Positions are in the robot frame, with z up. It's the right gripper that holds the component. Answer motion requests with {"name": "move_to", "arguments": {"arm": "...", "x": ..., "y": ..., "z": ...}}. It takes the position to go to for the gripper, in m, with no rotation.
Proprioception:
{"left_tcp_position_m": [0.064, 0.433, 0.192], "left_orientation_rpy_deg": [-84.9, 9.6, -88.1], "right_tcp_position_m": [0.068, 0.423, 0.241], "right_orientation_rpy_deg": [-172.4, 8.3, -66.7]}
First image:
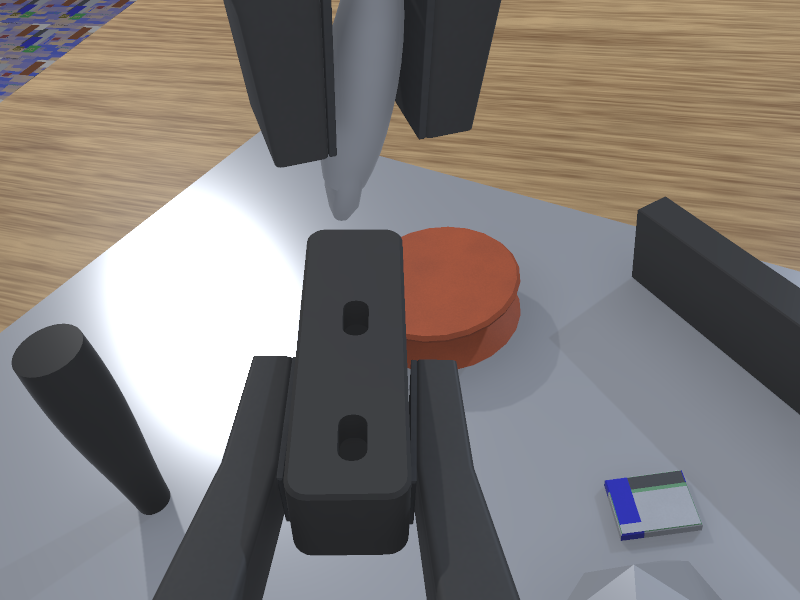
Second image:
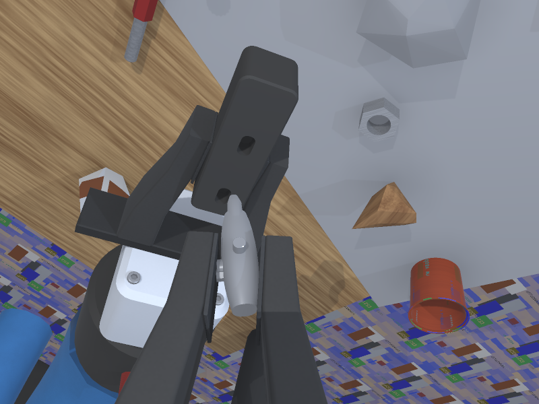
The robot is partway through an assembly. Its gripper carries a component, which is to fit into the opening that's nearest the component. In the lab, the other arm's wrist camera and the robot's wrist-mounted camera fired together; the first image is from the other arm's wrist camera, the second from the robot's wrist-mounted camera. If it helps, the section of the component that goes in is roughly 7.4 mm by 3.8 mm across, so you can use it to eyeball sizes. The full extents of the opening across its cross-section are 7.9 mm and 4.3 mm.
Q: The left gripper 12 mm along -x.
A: {"name": "move_to", "arguments": {"arm": "left", "x": 0.052, "y": 0.433, "z": 0.192}}
